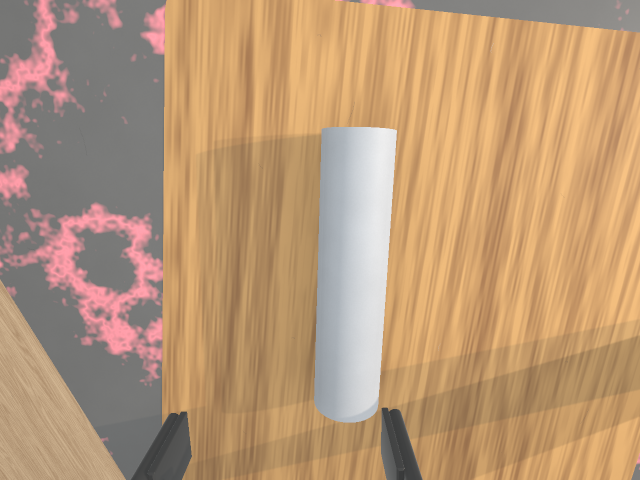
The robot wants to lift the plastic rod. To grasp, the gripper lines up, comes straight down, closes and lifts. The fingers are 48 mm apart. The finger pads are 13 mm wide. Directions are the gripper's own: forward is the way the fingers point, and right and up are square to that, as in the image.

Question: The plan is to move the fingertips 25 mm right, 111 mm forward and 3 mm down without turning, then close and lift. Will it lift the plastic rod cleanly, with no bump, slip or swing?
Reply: No

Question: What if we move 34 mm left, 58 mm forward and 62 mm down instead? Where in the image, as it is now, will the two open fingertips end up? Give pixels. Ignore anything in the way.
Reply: (169, 463) and (279, 461)
